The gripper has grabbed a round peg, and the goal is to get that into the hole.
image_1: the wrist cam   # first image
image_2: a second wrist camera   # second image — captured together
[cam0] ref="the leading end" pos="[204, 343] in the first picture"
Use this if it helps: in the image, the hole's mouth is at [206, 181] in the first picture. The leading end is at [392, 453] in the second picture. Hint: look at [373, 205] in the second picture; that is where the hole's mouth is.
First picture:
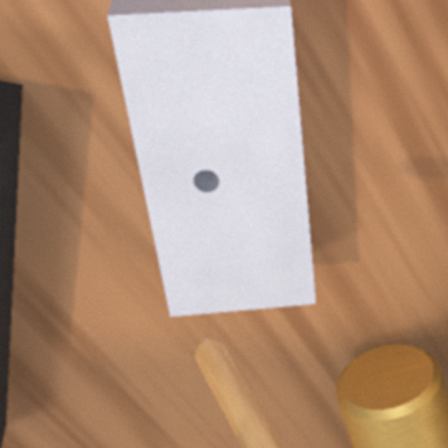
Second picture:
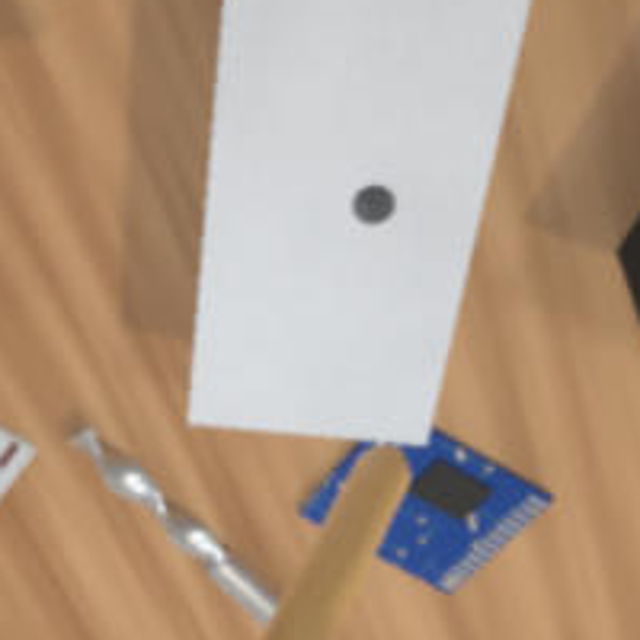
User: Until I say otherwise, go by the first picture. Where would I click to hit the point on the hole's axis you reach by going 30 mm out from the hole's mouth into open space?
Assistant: [205, 256]
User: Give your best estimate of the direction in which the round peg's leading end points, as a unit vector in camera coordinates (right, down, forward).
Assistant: [-0.47, -0.57, 0.68]
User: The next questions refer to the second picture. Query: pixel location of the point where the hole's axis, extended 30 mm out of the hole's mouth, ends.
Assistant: [381, 325]
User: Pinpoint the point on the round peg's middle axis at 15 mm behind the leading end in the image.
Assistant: [346, 543]
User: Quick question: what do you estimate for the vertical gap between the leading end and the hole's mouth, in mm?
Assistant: 56
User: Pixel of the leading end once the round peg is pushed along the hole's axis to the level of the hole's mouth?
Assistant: [375, 196]
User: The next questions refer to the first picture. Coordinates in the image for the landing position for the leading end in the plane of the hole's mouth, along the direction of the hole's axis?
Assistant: [207, 186]
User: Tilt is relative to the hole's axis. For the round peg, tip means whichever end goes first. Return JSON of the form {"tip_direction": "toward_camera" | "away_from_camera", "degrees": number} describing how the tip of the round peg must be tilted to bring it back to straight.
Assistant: {"tip_direction": "toward_camera", "degrees": 4}
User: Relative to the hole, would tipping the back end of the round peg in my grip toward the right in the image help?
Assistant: No
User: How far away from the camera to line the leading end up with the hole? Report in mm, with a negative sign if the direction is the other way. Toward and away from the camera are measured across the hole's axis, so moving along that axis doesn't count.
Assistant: -1
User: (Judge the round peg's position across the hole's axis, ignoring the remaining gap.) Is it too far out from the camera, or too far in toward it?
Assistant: Too far out from the camera, 1 mm.
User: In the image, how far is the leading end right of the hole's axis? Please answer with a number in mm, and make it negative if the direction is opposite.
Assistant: 0
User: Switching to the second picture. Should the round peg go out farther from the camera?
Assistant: Yes
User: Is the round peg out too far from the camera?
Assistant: No
